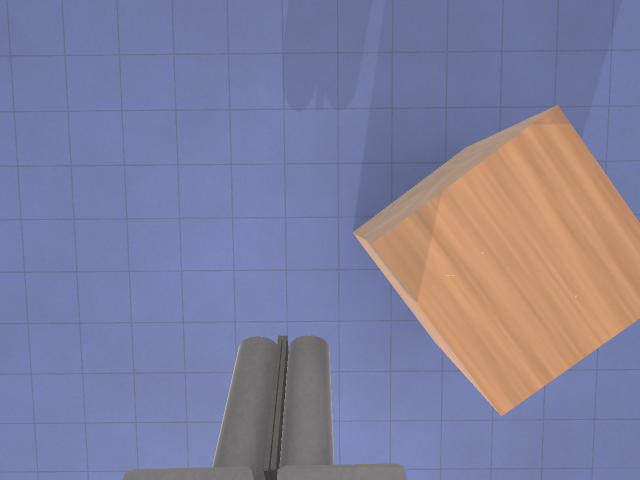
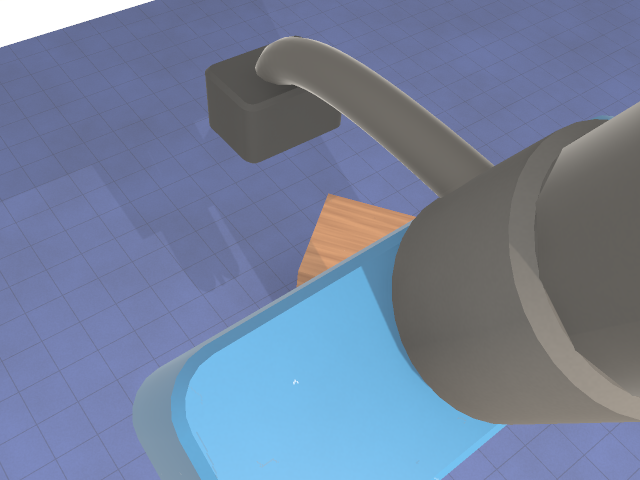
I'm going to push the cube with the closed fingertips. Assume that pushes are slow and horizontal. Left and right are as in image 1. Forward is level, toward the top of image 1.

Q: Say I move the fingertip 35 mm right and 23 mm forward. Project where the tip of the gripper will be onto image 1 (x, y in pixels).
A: (424, 264)

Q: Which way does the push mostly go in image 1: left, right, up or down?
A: right

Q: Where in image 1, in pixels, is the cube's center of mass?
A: (479, 253)

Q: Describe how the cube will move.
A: It slides, and turns clockwise by about 10° (seen from above).
